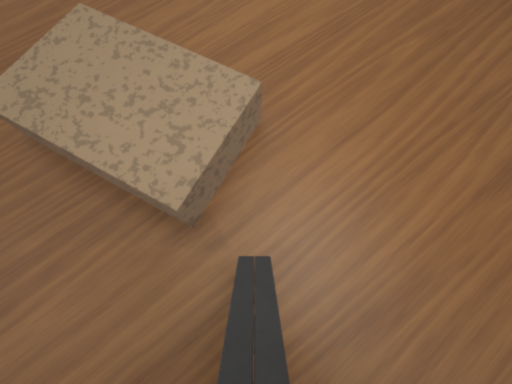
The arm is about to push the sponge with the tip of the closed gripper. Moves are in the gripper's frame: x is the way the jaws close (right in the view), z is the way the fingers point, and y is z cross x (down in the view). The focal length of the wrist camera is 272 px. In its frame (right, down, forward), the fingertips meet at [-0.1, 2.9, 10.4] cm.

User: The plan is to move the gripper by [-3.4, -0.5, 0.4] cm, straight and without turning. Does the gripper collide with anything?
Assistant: No
